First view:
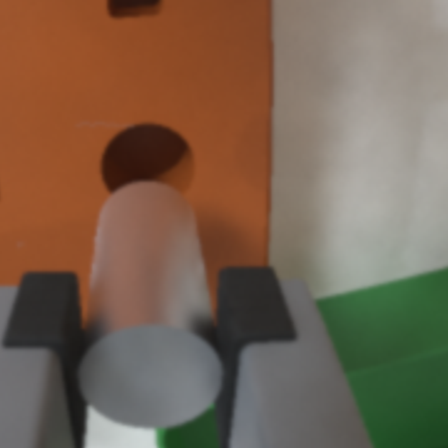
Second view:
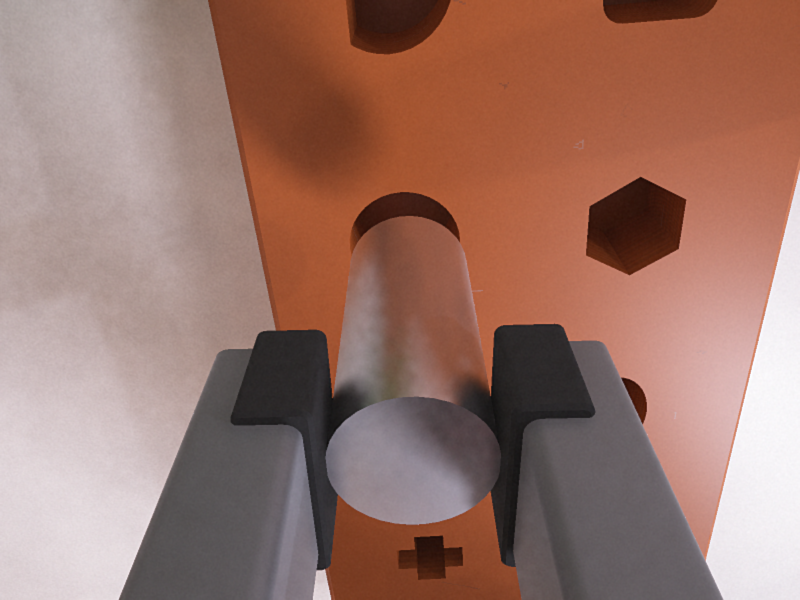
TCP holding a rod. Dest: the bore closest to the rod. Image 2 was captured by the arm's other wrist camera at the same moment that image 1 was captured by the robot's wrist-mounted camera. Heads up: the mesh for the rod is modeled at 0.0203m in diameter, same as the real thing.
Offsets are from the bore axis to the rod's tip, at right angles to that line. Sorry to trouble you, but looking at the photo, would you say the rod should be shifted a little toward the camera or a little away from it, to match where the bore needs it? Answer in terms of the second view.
away
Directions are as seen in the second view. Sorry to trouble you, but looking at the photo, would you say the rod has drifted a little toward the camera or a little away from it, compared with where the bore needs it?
toward
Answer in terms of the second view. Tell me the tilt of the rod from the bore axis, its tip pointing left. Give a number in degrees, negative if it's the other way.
0.0
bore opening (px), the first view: (148, 168)
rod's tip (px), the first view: (146, 226)
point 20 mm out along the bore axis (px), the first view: (149, 205)
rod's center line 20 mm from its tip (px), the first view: (148, 278)
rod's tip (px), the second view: (408, 269)
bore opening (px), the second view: (404, 243)
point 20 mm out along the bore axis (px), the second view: (405, 294)
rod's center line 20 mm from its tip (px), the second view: (410, 334)
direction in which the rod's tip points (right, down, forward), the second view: [0.00, -0.52, 0.85]
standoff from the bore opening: 19.8 mm
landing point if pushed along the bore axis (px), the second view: (407, 222)
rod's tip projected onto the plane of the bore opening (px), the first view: (145, 186)
